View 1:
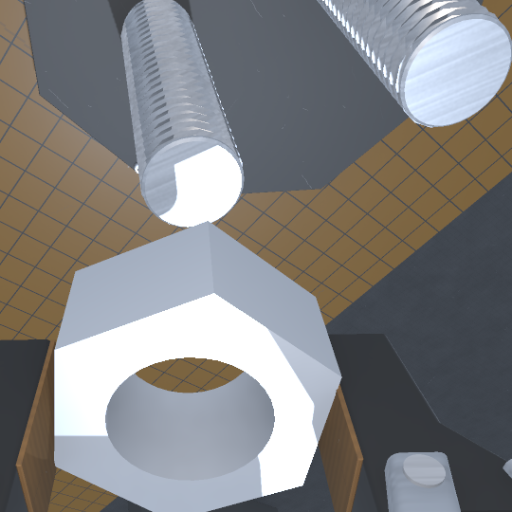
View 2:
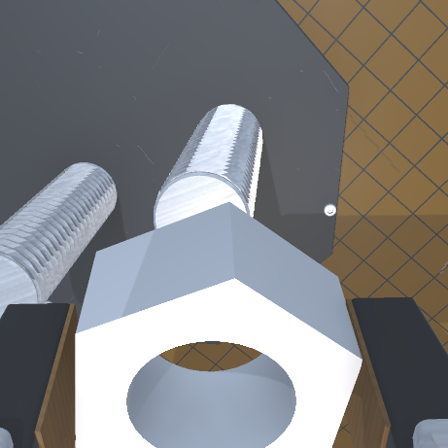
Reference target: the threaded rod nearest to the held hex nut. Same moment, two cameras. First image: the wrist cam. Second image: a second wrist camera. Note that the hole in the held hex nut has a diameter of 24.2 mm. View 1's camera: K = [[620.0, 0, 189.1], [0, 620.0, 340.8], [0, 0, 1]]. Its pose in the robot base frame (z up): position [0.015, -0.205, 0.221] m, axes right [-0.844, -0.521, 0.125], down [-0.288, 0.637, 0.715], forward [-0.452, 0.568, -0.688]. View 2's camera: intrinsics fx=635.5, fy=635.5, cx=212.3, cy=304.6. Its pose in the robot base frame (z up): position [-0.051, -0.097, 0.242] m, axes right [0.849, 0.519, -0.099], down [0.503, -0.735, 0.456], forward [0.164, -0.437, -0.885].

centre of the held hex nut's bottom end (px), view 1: (188, 339)
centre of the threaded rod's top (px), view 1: (193, 186)
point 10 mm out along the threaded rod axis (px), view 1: (199, 212)
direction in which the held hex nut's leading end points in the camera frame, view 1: [-0.01, -0.60, 0.80]
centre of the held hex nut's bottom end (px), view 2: (210, 318)
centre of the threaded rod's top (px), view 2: (201, 221)
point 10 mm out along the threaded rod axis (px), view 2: (195, 236)
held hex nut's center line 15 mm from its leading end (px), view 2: (211, 380)
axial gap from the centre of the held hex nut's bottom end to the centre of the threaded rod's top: 47 mm
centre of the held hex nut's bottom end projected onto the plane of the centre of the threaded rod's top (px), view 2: (230, 222)
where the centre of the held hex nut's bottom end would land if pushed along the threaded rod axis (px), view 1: (162, 187)
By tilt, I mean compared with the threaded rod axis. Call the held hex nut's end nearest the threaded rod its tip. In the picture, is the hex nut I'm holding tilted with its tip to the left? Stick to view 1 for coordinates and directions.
No
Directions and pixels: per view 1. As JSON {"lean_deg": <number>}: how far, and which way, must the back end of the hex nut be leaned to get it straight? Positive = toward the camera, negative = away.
{"lean_deg": -10}
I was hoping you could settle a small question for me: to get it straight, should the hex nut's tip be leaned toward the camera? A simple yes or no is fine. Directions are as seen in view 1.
Yes
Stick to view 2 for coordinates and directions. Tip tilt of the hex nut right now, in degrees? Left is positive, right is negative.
+9°
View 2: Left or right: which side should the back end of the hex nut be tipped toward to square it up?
Left
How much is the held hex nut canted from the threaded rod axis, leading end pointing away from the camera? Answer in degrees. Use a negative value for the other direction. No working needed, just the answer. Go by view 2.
-8
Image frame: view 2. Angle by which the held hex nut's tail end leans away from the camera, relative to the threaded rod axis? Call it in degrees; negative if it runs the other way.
8
